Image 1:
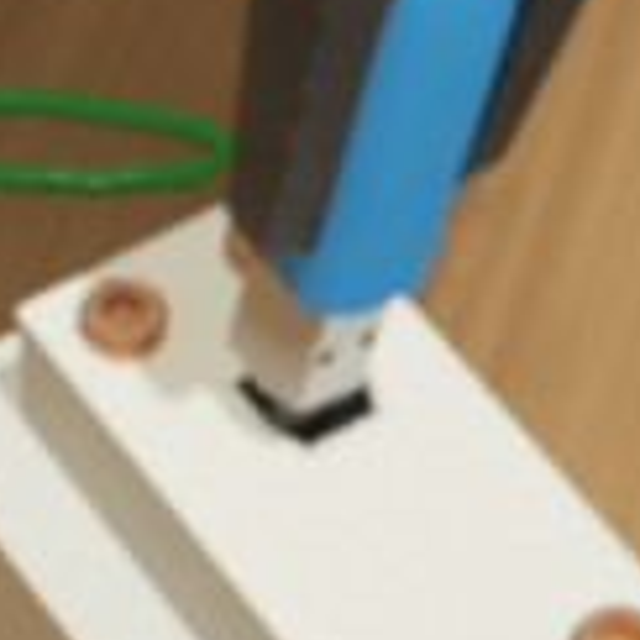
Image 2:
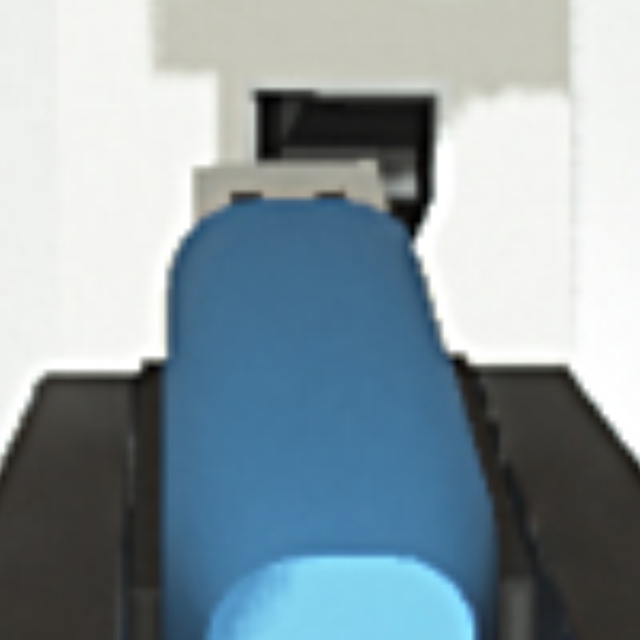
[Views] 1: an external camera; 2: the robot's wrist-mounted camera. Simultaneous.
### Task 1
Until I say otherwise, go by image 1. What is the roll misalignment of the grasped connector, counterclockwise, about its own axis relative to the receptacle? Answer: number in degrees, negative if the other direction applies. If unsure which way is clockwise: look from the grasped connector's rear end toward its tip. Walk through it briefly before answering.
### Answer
Across its tip, its midline runs from (271, 324) to (331, 399)
Matched to the receptacle, that would run from (271, 324) to (331, 399)
So it's rolled about 0°
Final answer: 0
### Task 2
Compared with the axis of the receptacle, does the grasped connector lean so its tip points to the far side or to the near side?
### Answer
near side
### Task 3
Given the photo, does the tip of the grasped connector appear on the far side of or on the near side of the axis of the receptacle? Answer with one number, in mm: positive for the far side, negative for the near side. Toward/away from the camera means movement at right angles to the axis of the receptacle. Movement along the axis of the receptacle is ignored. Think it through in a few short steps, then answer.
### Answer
Image 1: tip at (301, 361), receptacle at (311, 394)
Image 2: tip at (284, 242), receptacle at (347, 175)
Let g be the gap along the axis, d the offset away from image 1's camera, and s the offset to the right in image 1
s ≈ -0.8 mm
In image 1 it looks 2.2 mm out along the axis: 0.6 g + 0.8 d = 2.2
In image 2 it looks 3.7 mm out along the axis: 0.22 g - 0.93 d + 0.3 s = 3.7
Solving: g = 7.1 mm, d = -2.6 mm
Final answer: -2.6
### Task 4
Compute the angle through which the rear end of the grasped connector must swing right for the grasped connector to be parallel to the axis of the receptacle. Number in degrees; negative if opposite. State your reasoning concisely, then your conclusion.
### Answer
Tip at (301, 361)
30 mm back along its center line: (389, 70)
If it were straight, that would be at (320, 72)
The difference has a component of 69.4 px right
At about 15.97 px/mm, that's 69.4 / 15.97 = 4.3 mm
Its rear end leans asin(4.3 / 30) = 8° that way, so its tip points left
Final answer: -8
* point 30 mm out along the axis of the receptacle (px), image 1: (330, 117)
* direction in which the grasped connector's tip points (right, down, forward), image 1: [-0.16, 0.60, 0.79]
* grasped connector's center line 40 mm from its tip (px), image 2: (333, 630)
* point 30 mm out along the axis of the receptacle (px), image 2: (284, 348)
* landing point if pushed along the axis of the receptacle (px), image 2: (299, 206)
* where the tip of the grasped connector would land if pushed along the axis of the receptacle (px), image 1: (297, 422)
